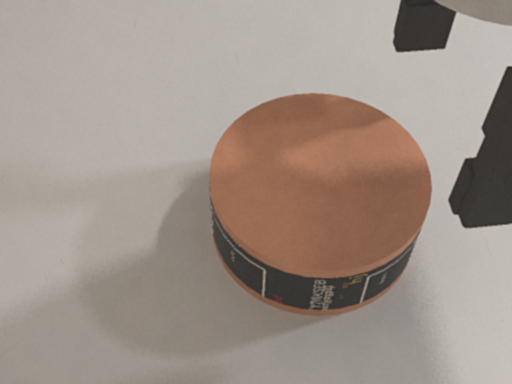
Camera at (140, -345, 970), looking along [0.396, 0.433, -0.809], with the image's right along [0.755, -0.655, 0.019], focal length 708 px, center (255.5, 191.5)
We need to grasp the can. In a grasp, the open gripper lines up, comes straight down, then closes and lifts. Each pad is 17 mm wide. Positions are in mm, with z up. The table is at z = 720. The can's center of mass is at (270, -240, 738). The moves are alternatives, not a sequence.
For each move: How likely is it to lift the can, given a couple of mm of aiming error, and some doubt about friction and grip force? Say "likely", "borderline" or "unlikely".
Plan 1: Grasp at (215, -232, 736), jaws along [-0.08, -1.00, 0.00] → unlikely
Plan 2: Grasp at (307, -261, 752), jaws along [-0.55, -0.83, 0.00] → unlikely
